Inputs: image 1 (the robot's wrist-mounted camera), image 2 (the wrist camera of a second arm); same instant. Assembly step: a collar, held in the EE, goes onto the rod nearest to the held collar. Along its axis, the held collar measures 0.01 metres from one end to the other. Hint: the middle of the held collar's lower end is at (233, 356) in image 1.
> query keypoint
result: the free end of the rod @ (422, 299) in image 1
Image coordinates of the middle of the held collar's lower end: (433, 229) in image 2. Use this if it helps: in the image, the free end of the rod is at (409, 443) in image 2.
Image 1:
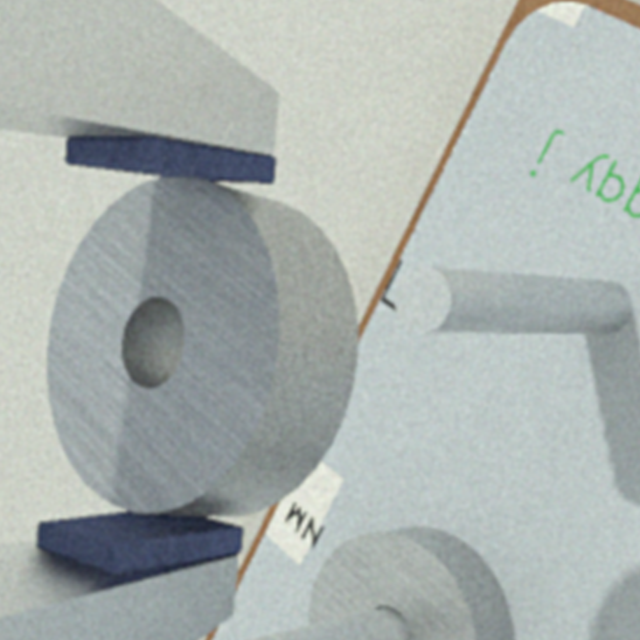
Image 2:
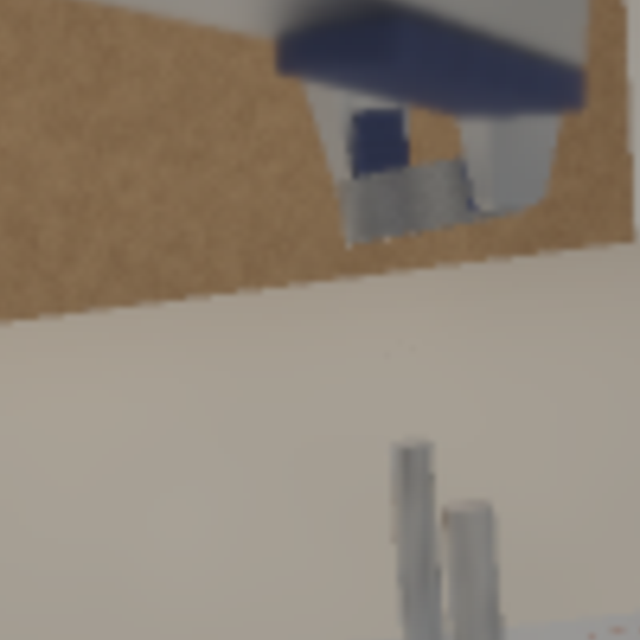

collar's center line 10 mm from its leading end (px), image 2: (423, 168)
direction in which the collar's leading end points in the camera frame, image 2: [0.18, 0.97, 0.17]
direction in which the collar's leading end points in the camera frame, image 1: [0.73, 0.12, 0.67]

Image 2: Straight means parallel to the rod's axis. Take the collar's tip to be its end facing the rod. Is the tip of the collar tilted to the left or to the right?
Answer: The tip is tilted to the right.

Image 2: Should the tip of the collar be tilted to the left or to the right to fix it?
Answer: The tip should be tilted to the left.
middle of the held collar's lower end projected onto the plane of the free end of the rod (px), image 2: (448, 443)
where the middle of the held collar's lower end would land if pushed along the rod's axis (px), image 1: (449, 354)

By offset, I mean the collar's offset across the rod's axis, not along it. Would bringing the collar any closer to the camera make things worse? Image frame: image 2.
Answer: Yes
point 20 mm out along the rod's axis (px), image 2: (400, 326)
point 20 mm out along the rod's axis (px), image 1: (311, 294)

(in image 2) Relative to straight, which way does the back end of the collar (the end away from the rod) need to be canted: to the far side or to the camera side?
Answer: Camera side

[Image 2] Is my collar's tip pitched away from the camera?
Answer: No.

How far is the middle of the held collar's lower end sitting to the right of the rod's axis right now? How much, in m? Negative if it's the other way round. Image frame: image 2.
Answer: 0.0066

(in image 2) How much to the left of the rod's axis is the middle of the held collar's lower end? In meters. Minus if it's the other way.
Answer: -0.0066

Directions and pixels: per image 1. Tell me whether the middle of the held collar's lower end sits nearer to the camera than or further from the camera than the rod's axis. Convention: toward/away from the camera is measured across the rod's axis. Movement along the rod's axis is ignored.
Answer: nearer

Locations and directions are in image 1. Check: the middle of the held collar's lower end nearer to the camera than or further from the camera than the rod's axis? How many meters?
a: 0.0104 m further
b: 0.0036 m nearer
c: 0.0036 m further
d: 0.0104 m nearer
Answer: b

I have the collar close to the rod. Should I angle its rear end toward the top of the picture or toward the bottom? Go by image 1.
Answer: Bottom

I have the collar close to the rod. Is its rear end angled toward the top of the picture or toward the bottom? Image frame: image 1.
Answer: Top
